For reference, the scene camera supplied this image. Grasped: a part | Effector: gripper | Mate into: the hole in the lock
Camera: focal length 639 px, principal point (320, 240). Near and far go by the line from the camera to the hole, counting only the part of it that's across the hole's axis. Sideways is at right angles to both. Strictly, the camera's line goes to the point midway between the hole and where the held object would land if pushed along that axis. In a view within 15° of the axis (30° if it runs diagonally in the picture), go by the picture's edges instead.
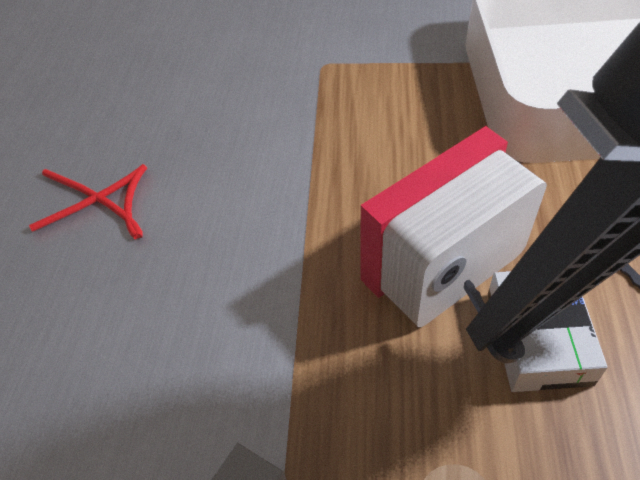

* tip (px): (466, 281)
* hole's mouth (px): (450, 274)
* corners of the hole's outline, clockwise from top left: (445, 276), (455, 269), (455, 272), (444, 280)
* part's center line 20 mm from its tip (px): (487, 315)
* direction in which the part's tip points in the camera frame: [-0.37, -0.77, 0.51]
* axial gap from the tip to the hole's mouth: 7.7 mm
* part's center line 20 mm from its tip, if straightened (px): (497, 309)
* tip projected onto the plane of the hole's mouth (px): (455, 271)

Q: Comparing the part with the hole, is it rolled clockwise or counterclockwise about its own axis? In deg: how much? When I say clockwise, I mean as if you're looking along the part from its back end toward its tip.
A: Can't tell exactly from this view: probably between 34.0° clockwise and 2.0° counterclockwise. A closer look or another angle would help.

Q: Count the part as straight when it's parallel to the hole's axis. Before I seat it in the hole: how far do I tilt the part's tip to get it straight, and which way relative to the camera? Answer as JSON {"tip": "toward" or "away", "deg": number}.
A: {"tip": "toward", "deg": 3.9}

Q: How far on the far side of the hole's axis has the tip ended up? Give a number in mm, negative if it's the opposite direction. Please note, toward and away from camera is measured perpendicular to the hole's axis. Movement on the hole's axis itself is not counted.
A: +1.6

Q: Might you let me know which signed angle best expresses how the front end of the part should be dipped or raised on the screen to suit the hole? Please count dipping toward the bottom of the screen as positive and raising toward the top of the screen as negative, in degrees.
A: +15.8°

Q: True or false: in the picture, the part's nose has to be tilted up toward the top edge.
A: False
